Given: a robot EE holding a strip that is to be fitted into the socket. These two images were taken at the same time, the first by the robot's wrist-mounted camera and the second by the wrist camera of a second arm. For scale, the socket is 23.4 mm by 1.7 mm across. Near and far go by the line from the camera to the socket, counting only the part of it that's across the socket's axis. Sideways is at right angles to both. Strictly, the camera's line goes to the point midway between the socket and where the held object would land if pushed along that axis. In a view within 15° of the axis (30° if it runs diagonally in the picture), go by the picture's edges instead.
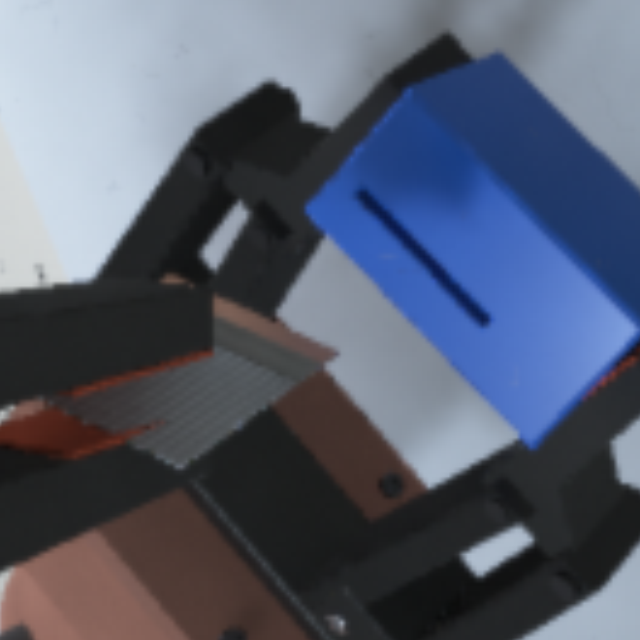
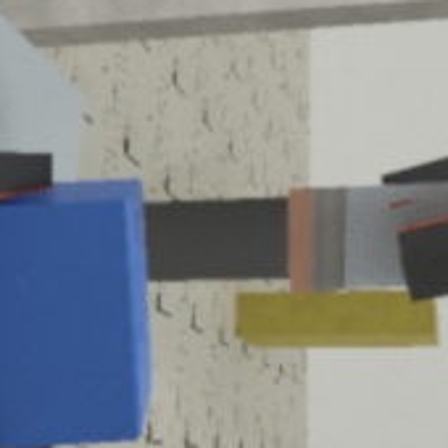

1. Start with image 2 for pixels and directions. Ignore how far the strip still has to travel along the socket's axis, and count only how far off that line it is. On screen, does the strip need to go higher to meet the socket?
No

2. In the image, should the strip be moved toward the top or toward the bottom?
Bottom

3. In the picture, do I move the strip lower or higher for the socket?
Move it lower in the picture.

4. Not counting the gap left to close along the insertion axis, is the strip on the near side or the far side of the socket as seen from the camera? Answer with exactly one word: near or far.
near

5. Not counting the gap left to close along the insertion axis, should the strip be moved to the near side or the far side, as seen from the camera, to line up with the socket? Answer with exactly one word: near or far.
far
